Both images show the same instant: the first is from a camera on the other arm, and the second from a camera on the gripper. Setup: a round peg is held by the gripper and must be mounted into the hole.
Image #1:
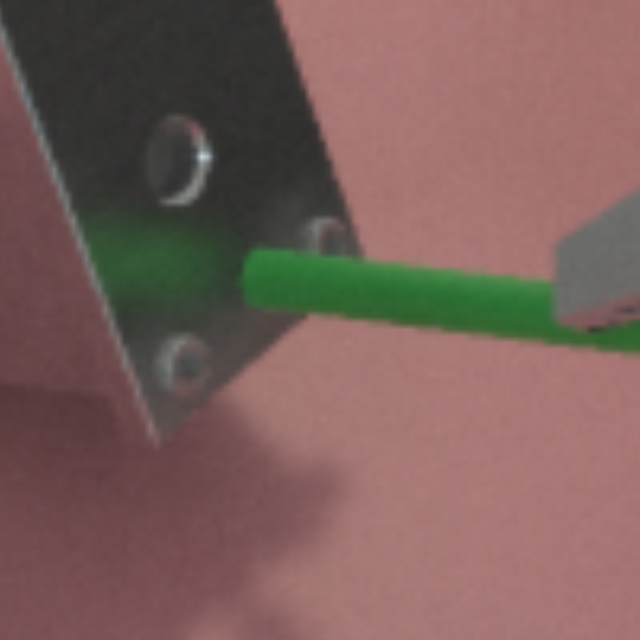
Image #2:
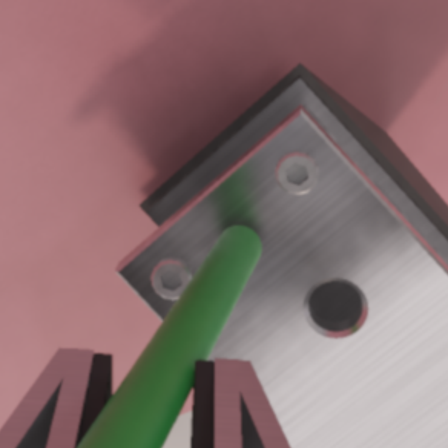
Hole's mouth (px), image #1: [176, 160]
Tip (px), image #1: [259, 277]
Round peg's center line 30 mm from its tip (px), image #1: [535, 310]
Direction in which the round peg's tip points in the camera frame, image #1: [-0.80, -0.06, 0.60]
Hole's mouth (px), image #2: [335, 308]
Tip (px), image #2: [239, 246]
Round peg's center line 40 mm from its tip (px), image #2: [158, 385]
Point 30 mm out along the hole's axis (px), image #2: [348, 422]
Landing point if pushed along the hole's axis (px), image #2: [240, 243]
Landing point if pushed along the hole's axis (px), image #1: [248, 276]
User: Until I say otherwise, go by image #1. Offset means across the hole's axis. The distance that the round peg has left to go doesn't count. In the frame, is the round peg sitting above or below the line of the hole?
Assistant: Below
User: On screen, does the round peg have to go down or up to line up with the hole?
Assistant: Up
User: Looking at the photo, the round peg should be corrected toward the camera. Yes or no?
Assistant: Yes
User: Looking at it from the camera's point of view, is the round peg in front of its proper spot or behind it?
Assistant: behind
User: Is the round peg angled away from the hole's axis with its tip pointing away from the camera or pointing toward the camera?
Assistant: Toward
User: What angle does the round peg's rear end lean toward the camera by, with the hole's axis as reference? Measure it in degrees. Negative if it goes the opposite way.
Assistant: -7
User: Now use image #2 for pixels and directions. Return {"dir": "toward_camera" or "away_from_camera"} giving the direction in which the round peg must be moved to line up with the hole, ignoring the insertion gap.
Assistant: {"dir": "away_from_camera"}
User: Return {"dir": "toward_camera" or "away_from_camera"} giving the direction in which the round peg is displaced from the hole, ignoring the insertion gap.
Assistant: {"dir": "toward_camera"}
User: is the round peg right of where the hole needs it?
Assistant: no
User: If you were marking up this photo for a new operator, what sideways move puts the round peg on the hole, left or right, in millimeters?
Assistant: Right, 12.1 mm
